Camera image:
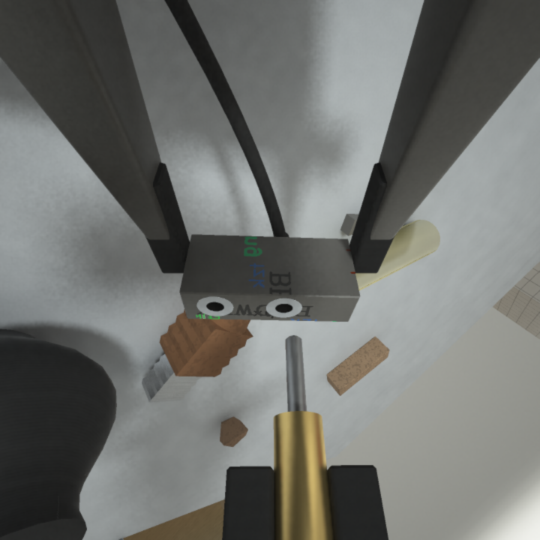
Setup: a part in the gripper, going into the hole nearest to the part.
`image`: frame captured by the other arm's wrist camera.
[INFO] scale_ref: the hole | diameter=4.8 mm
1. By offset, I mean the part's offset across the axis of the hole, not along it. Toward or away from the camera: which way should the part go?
Away from the camera

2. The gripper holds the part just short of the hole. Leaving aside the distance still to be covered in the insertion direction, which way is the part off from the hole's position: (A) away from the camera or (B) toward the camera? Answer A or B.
B

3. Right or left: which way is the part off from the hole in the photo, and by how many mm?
Right, 2.0 mm

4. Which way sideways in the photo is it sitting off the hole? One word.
right

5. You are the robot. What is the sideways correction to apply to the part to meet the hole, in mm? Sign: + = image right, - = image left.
-2.0 mm
